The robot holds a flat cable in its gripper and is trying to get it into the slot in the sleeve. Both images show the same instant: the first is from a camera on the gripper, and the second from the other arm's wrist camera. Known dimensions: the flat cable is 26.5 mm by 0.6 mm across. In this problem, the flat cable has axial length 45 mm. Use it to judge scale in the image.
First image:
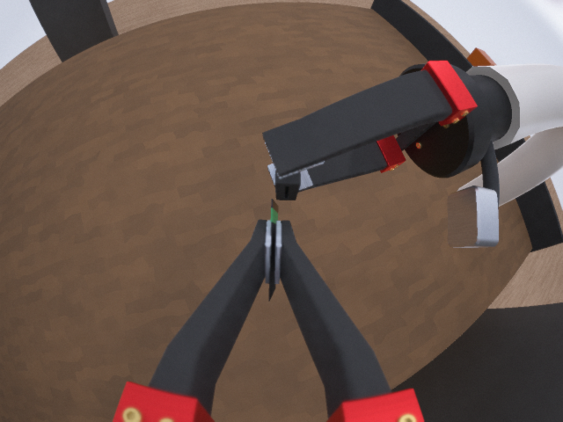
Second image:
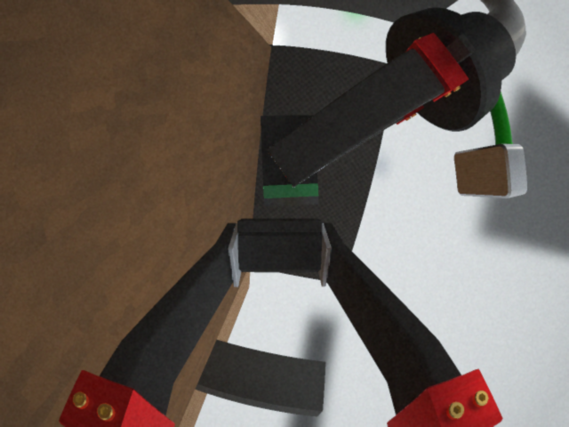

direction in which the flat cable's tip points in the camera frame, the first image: [0.03, -0.99, 0.10]
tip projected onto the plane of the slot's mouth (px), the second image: (291, 218)
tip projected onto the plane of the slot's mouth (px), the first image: (275, 190)
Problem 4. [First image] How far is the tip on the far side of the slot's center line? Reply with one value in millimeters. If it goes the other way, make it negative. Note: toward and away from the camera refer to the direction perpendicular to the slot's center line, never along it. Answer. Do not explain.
-6
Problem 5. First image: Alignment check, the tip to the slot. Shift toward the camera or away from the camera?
away
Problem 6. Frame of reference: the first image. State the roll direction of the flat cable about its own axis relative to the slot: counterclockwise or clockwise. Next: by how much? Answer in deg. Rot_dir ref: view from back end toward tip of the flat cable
counterclockwise, 5°
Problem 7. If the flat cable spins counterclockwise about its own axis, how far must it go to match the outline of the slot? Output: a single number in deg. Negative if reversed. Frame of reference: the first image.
-5
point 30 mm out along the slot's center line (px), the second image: (280, 154)
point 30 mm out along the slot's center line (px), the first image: (285, 252)
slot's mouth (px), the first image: (286, 193)
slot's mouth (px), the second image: (279, 219)
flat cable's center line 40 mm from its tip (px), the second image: (287, 124)
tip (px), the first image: (275, 202)
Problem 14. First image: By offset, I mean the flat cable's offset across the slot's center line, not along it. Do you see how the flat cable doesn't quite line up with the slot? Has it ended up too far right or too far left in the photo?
It's ended up too far left.
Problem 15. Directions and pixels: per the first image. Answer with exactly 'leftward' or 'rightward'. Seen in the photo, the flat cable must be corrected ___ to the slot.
rightward
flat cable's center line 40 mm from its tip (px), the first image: (272, 284)
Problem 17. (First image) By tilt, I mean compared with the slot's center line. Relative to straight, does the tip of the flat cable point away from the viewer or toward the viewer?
toward
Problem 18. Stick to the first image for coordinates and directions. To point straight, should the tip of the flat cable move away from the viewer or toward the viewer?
away
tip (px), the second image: (291, 205)
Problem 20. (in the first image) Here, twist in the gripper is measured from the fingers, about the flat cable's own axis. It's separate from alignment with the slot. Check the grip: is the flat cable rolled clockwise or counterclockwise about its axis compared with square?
counterclockwise
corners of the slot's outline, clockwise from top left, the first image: (285, 186), (289, 186), (287, 198), (284, 198)
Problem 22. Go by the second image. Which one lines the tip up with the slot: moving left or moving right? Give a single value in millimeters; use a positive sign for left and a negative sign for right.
+6
